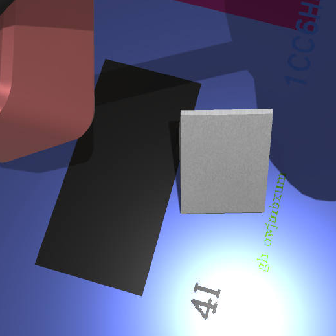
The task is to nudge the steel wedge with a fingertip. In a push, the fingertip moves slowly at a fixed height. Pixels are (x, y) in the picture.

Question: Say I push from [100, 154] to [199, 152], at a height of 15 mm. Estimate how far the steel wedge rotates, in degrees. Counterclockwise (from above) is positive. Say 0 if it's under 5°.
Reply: 0
